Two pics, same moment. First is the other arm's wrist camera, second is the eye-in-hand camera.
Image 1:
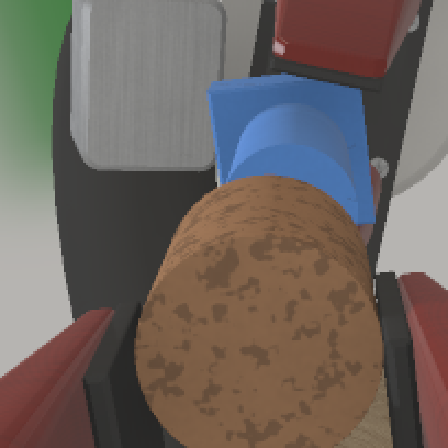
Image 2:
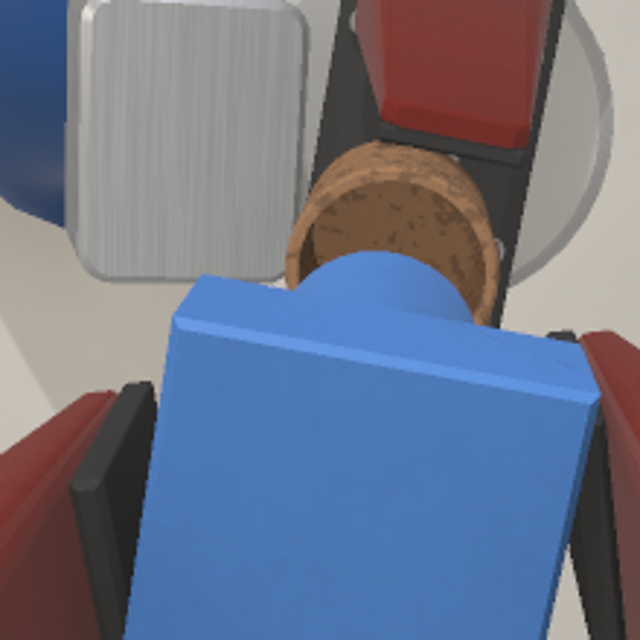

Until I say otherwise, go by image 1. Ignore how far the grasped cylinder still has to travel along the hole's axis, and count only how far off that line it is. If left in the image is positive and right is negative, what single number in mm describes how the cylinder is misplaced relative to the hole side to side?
-1.7 mm
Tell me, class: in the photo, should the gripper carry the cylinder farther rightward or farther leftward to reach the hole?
It should carry it farther leftward.
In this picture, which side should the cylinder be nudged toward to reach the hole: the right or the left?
It should be nudged toward the left.
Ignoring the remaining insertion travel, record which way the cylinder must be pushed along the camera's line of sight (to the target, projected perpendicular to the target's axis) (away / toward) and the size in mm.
Away, 0.8 mm
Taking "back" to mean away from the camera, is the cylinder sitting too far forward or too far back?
too far forward
